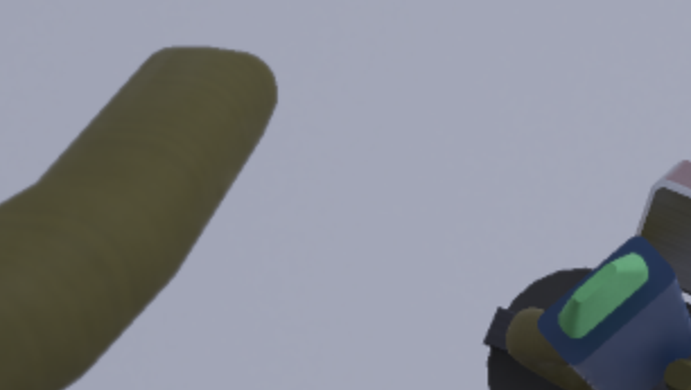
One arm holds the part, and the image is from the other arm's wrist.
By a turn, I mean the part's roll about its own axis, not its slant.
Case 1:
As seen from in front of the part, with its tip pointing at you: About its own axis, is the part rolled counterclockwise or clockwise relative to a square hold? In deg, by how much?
26° clockwise
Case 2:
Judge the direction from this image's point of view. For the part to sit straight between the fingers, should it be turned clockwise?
No
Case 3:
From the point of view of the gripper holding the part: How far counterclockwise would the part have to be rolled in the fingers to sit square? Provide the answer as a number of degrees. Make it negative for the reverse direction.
-26
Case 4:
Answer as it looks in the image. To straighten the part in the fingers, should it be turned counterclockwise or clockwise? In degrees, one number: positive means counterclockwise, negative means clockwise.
26
